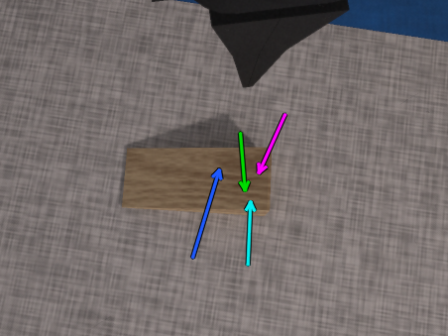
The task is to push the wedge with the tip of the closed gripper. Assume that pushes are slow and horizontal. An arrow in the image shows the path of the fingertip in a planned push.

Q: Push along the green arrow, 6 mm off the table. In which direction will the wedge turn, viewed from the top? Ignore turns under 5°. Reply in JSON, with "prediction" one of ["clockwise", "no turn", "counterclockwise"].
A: {"prediction": "clockwise"}
